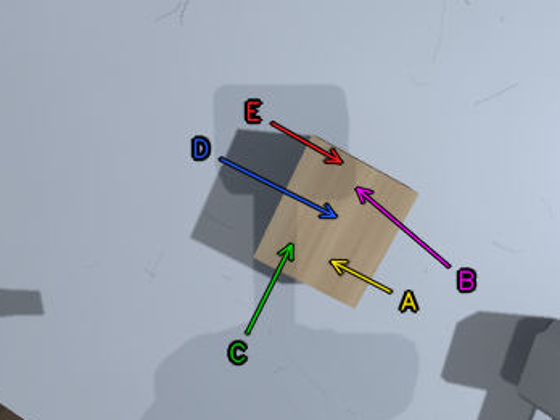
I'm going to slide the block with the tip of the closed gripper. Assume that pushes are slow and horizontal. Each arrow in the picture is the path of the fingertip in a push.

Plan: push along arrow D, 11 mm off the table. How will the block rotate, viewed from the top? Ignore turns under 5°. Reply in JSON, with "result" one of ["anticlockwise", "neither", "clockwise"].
{"result": "neither"}
